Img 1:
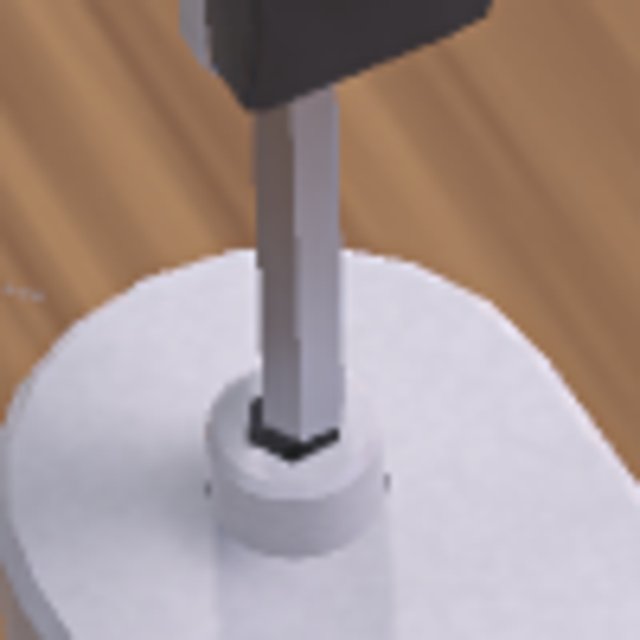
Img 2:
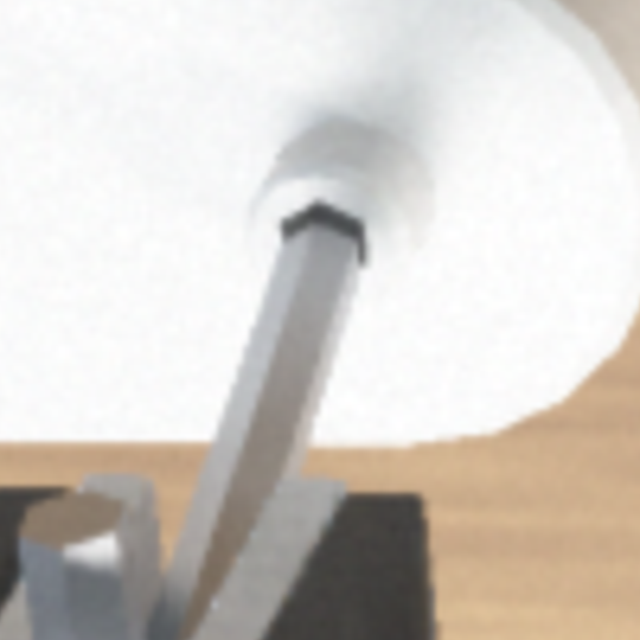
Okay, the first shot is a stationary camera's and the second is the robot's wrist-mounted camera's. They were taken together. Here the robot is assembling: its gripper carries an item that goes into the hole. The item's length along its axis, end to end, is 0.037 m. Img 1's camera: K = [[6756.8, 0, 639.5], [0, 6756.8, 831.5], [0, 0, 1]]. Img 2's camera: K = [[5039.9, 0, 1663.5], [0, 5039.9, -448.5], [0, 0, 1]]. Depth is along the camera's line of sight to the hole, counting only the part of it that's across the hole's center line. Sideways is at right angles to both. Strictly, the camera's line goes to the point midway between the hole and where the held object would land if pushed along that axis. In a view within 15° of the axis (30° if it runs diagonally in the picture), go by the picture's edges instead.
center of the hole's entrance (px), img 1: (293,421)
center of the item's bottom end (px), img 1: (304,411)
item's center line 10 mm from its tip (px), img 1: (297,206)
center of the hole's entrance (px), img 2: (324,244)
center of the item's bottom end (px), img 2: (322,258)
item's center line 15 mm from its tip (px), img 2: (245,489)
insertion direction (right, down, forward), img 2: [0.03, -0.32, 0.95]
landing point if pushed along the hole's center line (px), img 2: (324,254)
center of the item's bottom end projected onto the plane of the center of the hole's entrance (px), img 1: (304,417)
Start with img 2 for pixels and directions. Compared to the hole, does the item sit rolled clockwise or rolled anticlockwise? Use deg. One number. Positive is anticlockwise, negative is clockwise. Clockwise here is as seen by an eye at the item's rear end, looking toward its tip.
-0.8
